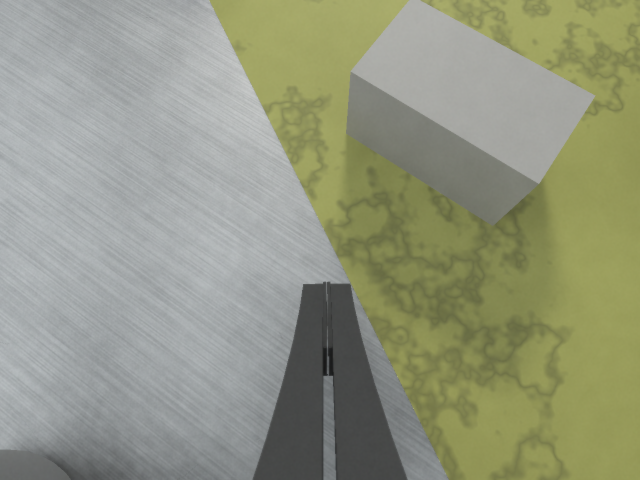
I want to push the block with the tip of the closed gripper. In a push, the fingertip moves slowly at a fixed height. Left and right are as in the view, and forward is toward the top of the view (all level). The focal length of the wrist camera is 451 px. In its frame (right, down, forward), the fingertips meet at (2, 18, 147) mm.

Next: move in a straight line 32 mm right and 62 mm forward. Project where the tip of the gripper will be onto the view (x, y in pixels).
(414, 124)

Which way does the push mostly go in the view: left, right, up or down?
up

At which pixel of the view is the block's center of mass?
(454, 117)

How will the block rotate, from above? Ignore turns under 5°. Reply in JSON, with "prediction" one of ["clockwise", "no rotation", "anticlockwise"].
{"prediction": "clockwise"}
